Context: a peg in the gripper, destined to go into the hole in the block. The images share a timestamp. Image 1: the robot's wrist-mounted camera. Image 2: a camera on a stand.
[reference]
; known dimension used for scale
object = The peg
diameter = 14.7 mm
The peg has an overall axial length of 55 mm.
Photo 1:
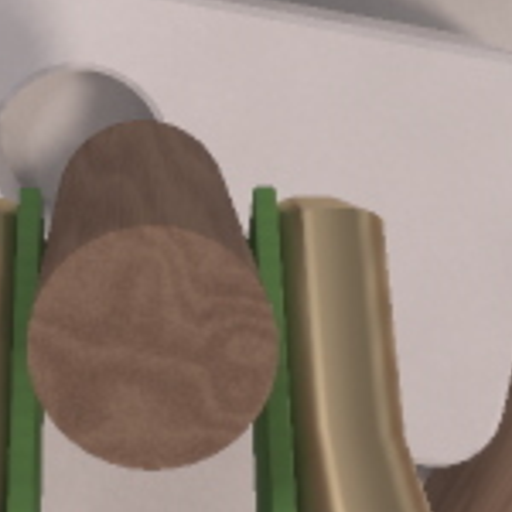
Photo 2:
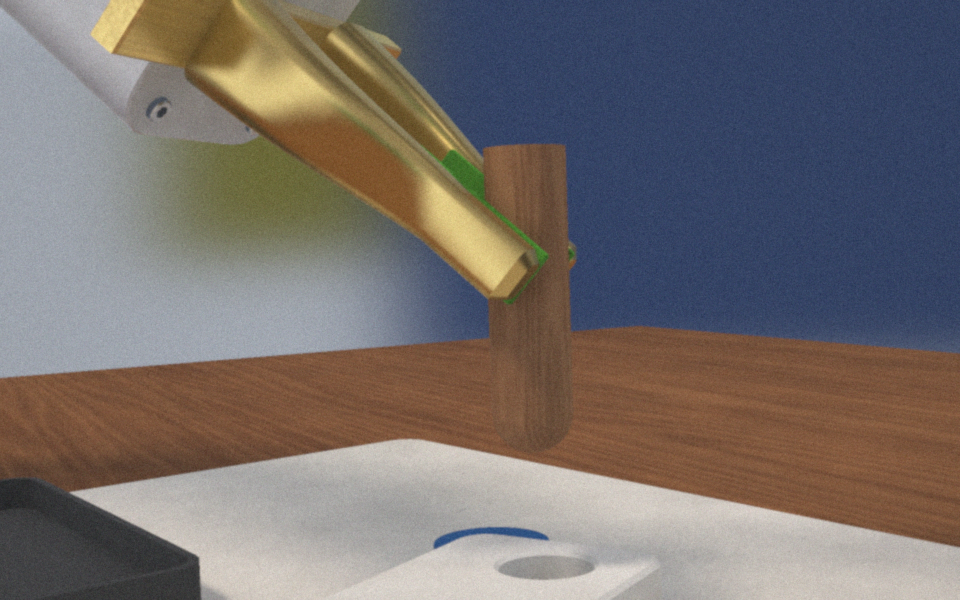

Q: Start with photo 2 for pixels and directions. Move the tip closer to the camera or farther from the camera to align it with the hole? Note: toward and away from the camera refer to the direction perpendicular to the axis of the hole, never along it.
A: farther
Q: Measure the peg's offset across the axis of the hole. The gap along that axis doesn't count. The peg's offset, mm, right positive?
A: -1.6 mm
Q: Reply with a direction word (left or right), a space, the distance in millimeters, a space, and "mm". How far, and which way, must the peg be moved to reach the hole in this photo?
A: right 1.6 mm
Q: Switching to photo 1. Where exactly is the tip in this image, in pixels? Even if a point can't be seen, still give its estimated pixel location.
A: (141, 190)
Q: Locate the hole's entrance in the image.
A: (77, 156)
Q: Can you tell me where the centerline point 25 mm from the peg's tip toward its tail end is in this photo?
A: (145, 246)
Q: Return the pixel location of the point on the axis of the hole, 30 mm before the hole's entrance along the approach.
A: (68, 209)
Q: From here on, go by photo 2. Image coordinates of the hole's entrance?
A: (546, 564)
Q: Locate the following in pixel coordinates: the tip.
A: (533, 451)
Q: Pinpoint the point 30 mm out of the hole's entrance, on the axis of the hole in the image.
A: (541, 404)
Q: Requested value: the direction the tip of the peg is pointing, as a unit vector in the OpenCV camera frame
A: [0.03, 1.00, 0.05]
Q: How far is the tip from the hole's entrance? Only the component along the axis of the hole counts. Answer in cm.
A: 2.24 cm
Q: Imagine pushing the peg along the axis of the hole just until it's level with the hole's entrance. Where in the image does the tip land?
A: (537, 574)
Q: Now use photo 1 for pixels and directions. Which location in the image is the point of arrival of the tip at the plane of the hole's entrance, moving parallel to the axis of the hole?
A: (138, 153)
